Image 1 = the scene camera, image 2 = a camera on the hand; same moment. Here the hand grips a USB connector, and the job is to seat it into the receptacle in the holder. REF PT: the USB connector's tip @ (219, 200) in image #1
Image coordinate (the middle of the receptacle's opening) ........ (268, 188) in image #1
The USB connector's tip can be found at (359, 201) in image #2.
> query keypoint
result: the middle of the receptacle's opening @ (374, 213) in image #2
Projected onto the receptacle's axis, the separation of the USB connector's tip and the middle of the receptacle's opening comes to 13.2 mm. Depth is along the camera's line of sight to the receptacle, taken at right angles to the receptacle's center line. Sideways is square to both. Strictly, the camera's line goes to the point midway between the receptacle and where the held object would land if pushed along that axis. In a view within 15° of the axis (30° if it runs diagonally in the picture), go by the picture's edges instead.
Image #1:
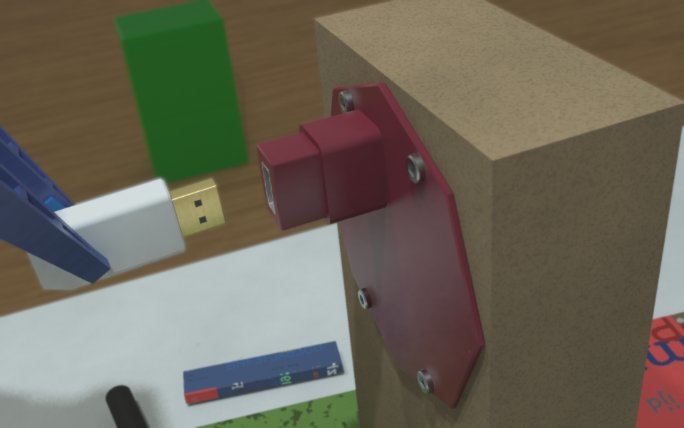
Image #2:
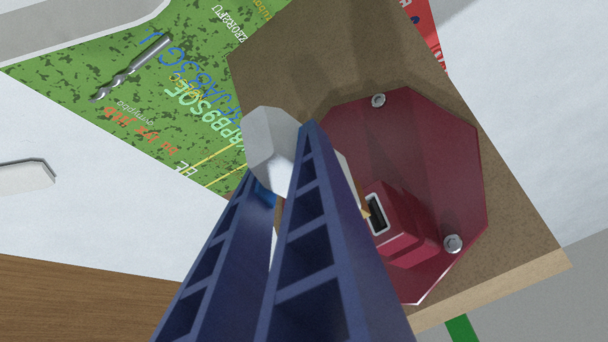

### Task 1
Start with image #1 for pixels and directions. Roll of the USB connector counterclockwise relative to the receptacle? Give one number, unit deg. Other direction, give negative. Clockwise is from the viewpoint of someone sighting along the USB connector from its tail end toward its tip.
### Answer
-3
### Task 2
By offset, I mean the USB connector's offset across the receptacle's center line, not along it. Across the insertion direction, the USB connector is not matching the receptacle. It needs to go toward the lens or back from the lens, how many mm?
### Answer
Toward the lens, 1.2 mm.
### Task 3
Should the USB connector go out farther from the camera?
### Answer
No
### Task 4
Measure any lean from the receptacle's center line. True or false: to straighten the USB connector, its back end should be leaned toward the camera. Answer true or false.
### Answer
true
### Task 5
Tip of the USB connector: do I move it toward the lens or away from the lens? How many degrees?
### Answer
Away from the lens, 2°
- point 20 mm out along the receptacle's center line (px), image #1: (195, 209)
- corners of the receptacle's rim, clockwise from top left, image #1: (262, 164), (268, 171), (274, 211), (269, 203)
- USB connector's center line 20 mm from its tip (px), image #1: (144, 224)
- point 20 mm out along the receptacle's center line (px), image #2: (344, 198)
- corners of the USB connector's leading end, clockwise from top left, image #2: (347, 188), (359, 181), (371, 215), (358, 221)
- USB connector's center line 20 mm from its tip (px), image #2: (324, 179)
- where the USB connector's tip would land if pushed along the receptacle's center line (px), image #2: (377, 211)
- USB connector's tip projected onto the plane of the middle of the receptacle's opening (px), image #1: (267, 186)
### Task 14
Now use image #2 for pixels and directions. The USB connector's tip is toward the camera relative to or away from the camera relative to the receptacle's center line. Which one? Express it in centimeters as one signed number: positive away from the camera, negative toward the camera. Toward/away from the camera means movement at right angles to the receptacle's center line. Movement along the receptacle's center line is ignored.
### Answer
-0.06
